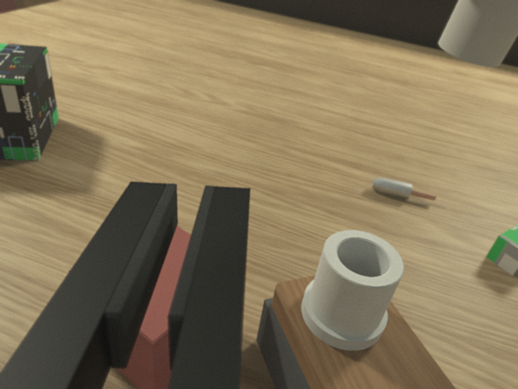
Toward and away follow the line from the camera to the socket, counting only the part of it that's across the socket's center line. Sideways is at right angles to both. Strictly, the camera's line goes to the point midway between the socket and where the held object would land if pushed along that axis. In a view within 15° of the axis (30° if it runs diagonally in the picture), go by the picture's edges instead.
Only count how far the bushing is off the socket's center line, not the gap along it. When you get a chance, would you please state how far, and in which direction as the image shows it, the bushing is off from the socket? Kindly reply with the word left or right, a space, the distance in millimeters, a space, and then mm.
right 6.0 mm
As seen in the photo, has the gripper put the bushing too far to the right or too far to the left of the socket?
It has put it too far to the right.
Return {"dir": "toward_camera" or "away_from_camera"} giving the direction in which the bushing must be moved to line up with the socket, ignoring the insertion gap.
{"dir": "away_from_camera"}
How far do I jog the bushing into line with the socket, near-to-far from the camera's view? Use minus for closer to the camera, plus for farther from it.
+4.3 mm
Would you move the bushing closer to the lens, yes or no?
No
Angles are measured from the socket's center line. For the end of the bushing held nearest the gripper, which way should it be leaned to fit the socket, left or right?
left
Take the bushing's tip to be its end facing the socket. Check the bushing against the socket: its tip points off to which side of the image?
Left
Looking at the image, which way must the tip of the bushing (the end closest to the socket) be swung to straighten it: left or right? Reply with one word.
right
